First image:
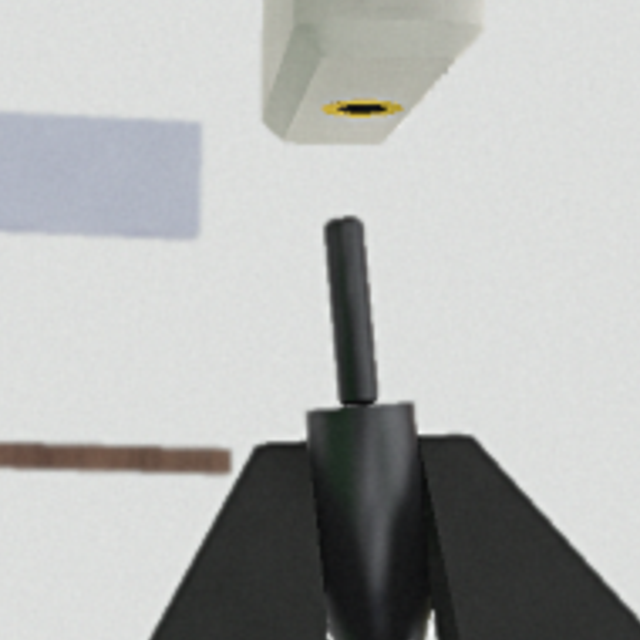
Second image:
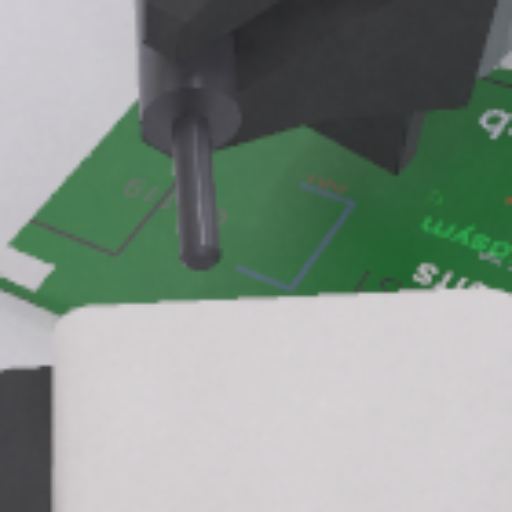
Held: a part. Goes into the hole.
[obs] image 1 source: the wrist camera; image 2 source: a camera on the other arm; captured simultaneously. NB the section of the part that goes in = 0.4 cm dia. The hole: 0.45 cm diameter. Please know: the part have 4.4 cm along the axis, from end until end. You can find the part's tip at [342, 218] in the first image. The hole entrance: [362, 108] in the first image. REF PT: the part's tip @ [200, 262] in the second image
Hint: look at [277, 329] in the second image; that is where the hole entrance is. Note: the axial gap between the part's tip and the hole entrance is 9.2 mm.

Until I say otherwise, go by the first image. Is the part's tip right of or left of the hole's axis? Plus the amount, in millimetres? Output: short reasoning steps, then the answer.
Tip at [342, 218], hole at [362, 108]
Gap along the axis ≈ 9.2 mm
Pushed straight in, it lands at [343, 122]
Its miss has a component of 18.4 px left
Scale that way ≈ 10.75 px/mm
Offset = 18.4 / 10.75 = 1.7 mm
Answer: 1.7 mm left
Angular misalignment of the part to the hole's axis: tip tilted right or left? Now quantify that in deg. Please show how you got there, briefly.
Tip at [342, 218]
30 mm back along its center line: [370, 531]
If it were straight, that would be at [340, 532]
The difference has a component of 30.1 px right
At about 10.62 px/mm, that's 30.1 / 10.62 = 2.8 mm
Its tail end leans asin(2.8 / 30) = 5° that way, so its tip points left
Answer: 5 degrees left
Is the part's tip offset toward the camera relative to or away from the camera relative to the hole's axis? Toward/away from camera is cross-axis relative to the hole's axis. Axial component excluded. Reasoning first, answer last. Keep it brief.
The first image: tip at [342, 218], hole at [362, 108]
The second image: tip at [200, 262], hole at [277, 329]
Let g be the gap along the axis, d the offset away from the first image's camera, and s the offset to the right in the first image
s ≈ -1.7 mm
In the first image it looks 10.3 mm out along the axis: 0.98 g + 0.21 d = 10.3
In the second image it looks -6.6 mm across the axis (right is positive): -0.97 d + 0.24 s = -6.6
Solving: g = 9.1 mm, d = 6.4 mm
Answer: away
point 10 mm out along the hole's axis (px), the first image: [361, 217]
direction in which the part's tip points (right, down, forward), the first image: [-0.08, -1.00, 0.04]
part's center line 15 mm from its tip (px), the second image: [192, 143]
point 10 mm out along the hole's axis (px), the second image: [268, 247]
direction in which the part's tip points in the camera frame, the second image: [0.03, 0.81, -0.59]
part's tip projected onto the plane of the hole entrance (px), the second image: [206, 337]
